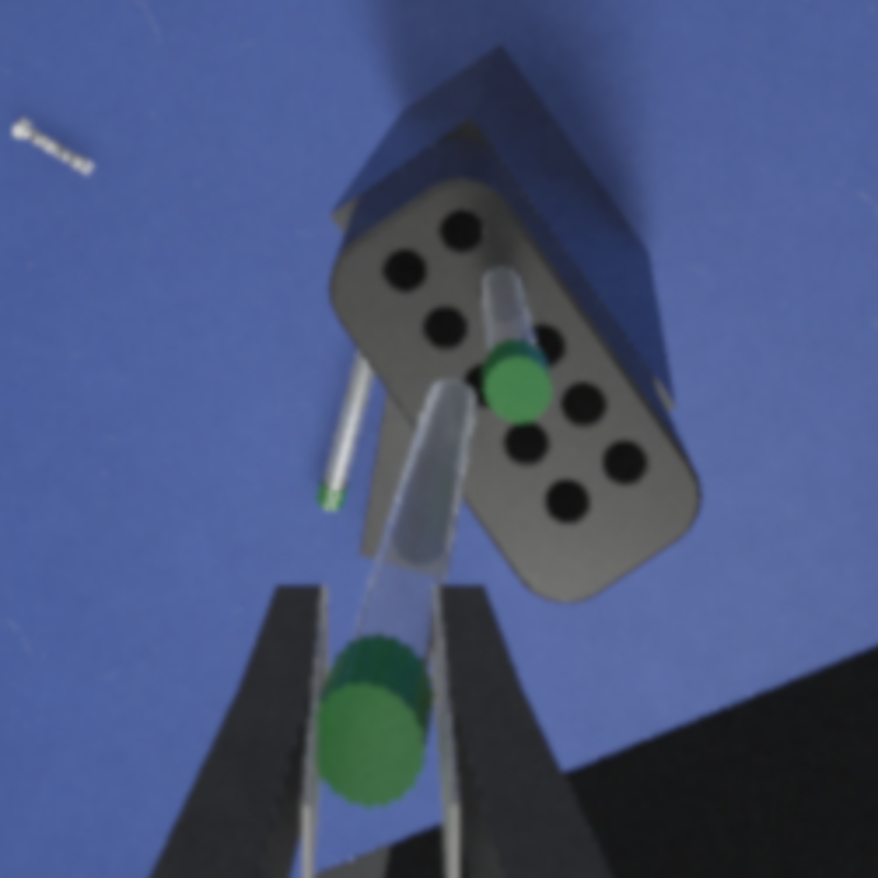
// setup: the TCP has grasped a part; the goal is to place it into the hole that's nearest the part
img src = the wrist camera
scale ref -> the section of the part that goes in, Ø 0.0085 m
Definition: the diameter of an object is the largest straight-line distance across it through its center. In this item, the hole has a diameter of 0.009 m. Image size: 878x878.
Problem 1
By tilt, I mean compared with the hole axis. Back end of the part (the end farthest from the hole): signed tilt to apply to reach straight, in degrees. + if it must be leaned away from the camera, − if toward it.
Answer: 5°

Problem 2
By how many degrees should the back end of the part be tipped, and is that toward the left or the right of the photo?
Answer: 5°, toward the right.

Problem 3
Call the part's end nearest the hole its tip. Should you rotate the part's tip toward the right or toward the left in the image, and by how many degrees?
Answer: Toward the left, 5°

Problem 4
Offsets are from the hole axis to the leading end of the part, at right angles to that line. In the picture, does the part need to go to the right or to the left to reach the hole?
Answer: It needs to go to the left.

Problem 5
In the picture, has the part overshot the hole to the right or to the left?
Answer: It has overshot to the right.

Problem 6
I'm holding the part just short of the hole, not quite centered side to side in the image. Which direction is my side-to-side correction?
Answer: Leftward.
